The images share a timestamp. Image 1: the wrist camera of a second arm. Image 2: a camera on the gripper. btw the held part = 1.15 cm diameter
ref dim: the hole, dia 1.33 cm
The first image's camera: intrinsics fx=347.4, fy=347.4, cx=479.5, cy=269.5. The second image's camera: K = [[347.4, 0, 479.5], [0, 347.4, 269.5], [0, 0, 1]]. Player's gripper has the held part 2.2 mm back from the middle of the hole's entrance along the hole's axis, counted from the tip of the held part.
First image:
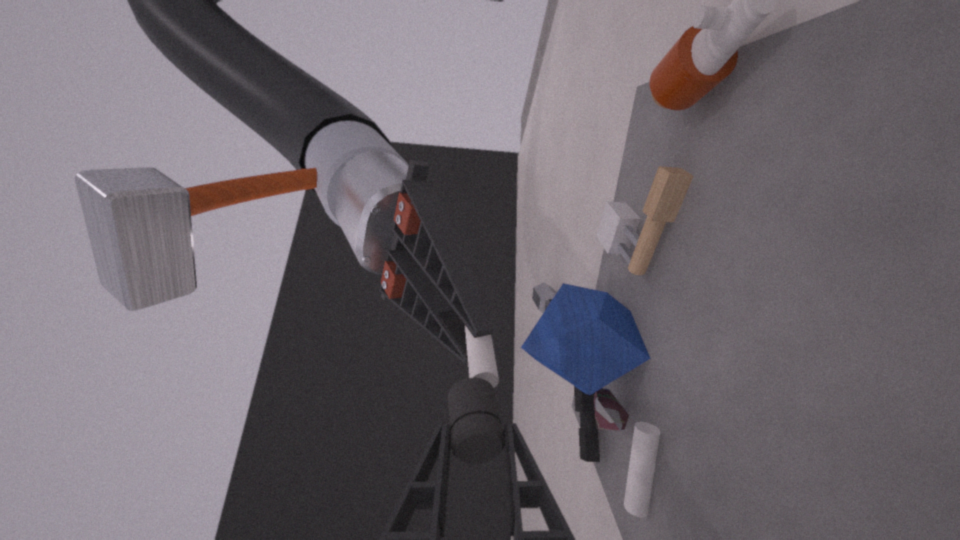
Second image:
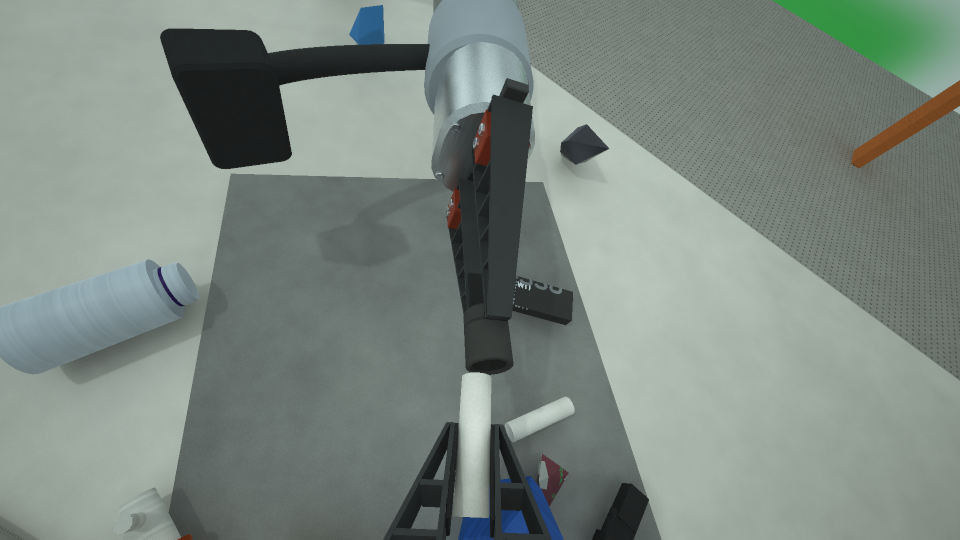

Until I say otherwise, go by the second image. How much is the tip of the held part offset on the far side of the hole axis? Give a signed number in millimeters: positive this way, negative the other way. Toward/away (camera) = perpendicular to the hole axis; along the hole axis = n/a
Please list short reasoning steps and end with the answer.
The second image: tip at (476, 377), hole at (489, 367)
The first image: tip at (484, 381), hole at (471, 394)
Let g be the gap along the axis, d the offset away from the second image's camera, and s the offset to the right in the second image
s ≈ -5.3 mm
In the second image it looks 3.4 mm out along the axis: 0.94 g + 0.34 d + 0.01 s = 3.4
In the first image it looks 5.9 mm across the axis (right is positive): 0.91 d - 0.42 s = 5.9
Solving: g = 2.2 mm, d = 4.0 mm
Answer: 4.0
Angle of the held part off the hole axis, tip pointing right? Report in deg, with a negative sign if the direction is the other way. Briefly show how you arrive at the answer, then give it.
Tip at (476, 377)
30 mm back along its center line: (473, 465)
If it were straight, that would be at (482, 465)
The difference has a component of 8.9 px left
At about 2.95 px/mm, that's 8.9 / 2.95 = 3.0 mm
Its back end leans asin(3.0 / 30) = 6° that way, so its tip points right
Answer: 6
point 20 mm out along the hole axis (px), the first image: (466, 359)
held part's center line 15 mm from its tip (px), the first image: (480, 353)
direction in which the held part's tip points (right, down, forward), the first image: [0.09, 0.55, -0.83]
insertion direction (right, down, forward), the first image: [0.13, 0.47, -0.88]
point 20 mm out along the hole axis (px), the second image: (494, 422)
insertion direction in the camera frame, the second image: [-0.07, -0.81, 0.58]
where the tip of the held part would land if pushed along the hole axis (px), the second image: (476, 371)
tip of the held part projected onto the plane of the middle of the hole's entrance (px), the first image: (485, 386)
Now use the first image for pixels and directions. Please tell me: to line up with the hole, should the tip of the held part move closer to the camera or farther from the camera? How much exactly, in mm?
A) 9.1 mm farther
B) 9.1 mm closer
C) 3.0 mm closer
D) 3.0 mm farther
D
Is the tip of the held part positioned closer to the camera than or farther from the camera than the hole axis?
closer
